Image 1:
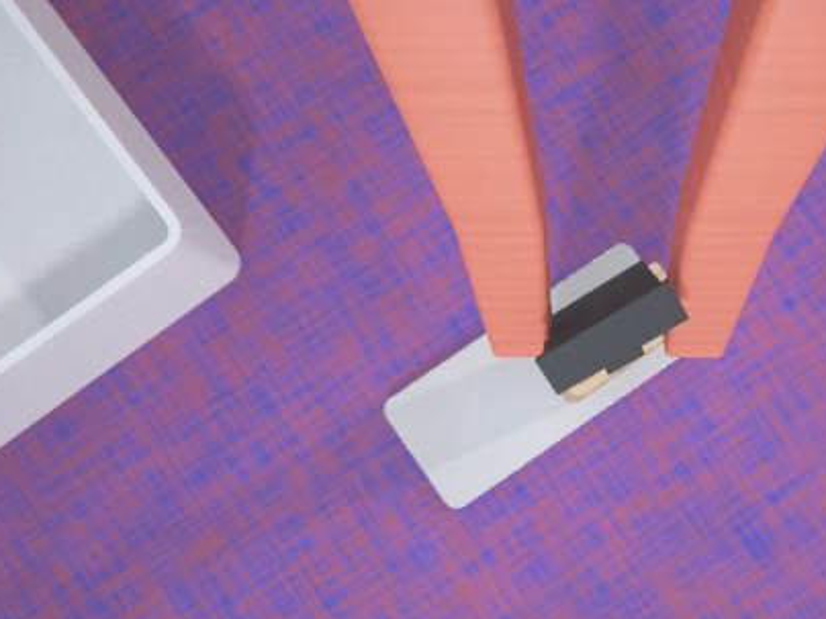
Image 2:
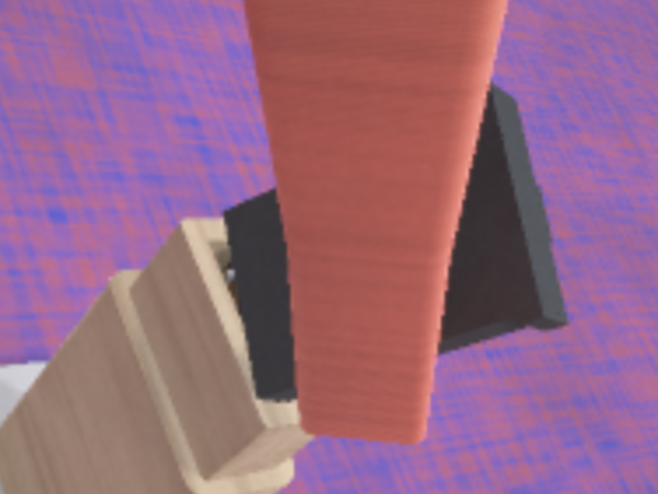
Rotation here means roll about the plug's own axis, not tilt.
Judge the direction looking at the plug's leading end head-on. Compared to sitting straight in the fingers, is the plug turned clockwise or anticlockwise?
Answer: clockwise
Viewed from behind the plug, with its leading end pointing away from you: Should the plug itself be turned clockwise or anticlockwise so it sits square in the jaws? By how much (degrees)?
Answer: clockwise, 32°
